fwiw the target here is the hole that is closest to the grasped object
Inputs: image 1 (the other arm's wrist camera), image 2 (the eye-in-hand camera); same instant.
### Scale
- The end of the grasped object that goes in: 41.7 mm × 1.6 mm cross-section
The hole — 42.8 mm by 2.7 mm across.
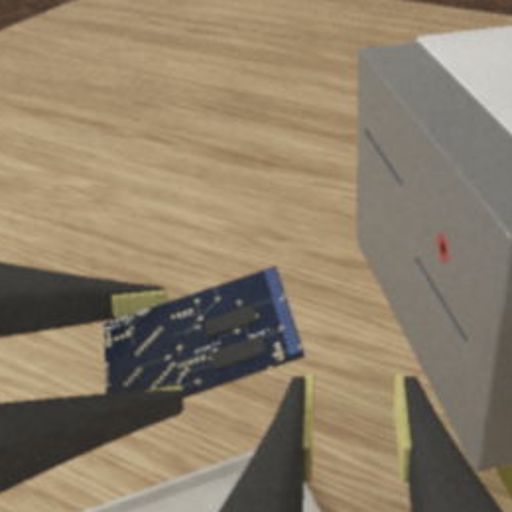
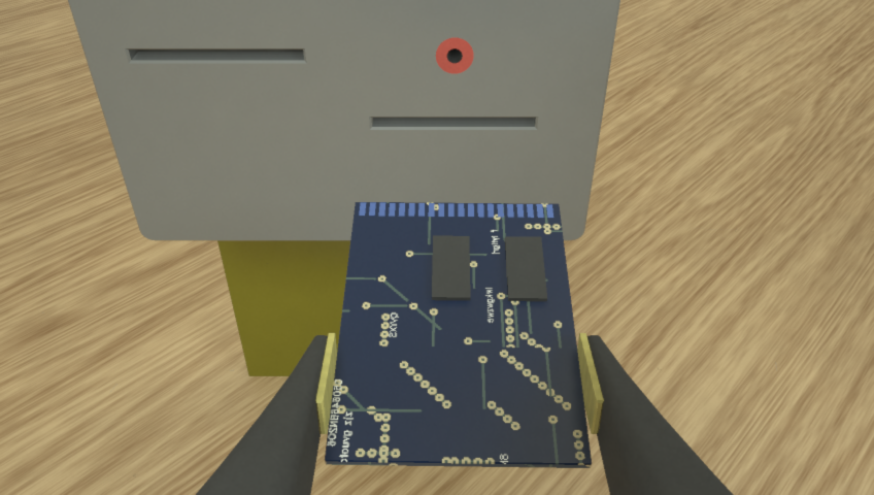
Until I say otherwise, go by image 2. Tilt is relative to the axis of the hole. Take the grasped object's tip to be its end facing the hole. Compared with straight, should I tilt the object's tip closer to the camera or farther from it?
Farther from the camera.

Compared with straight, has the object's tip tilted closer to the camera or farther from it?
Closer to the camera.

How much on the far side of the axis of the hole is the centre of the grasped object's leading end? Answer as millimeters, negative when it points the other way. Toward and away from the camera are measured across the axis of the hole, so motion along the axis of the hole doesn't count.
-6

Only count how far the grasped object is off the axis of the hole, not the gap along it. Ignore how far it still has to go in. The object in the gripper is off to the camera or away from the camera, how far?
To the camera, 6 mm.

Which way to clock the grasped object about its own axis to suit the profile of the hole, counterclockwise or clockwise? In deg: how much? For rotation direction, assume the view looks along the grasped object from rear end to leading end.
0°

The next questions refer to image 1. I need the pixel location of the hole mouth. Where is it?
(439, 298)

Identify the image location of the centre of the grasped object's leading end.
(290, 308)

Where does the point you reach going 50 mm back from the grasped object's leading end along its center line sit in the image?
(125, 363)

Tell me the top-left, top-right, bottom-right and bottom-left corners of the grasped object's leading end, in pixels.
(276, 265), (277, 269), (305, 356), (304, 352)

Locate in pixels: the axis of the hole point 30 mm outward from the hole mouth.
(344, 315)

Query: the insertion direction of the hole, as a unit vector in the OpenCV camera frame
[0.97, -0.17, 0.19]

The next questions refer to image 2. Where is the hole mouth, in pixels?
(453, 123)

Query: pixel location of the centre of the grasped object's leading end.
(456, 204)

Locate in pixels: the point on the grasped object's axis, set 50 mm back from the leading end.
(457, 430)

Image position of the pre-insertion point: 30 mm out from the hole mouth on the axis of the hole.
(455, 186)

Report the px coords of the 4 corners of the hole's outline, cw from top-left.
(371, 118), (536, 118), (535, 127), (371, 127)

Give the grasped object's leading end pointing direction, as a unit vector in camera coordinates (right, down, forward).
[0.02, -0.77, 0.64]

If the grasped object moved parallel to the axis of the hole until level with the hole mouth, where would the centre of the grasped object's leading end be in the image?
(453, 101)

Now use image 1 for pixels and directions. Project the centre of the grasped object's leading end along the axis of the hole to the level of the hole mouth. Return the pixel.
(440, 281)

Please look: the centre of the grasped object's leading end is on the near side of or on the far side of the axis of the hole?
near side
